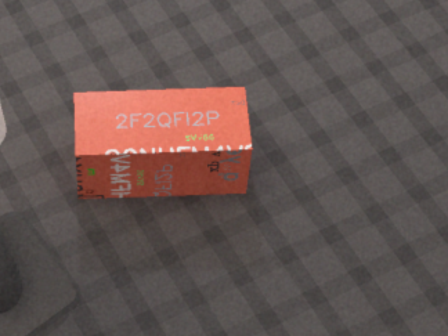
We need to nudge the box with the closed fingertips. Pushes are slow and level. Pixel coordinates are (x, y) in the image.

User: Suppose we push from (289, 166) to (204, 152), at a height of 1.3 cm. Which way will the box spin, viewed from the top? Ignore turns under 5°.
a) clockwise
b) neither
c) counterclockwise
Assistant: b
